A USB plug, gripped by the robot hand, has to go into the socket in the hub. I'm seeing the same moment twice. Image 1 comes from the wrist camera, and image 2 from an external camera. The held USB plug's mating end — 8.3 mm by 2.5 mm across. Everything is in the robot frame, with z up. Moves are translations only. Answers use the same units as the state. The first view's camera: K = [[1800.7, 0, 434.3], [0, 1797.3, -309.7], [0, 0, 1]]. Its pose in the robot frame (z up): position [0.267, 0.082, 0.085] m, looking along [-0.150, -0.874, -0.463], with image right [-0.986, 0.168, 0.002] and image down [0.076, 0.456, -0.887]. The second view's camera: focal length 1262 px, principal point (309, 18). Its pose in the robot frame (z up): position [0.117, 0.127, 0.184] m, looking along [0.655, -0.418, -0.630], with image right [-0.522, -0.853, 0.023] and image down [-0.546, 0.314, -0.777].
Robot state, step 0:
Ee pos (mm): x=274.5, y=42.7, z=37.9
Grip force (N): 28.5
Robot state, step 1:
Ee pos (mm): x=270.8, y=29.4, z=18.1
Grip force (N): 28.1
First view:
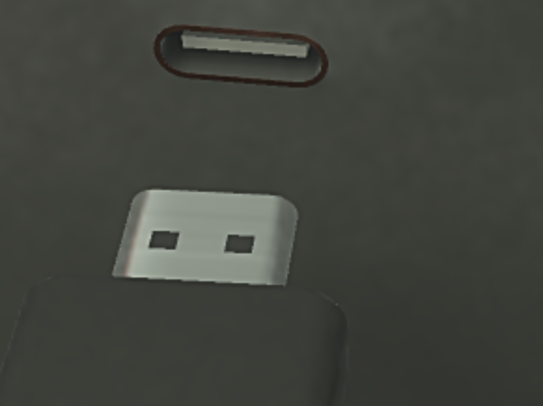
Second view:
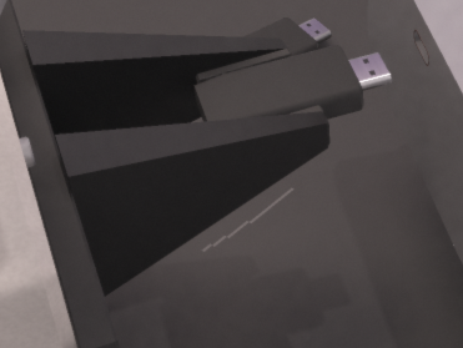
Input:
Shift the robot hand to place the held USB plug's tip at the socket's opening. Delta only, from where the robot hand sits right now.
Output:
x=-1.9, y=-7.0, z=3.6
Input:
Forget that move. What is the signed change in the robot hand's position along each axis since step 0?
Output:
x=-3.7, y=-13.3, z=-19.8
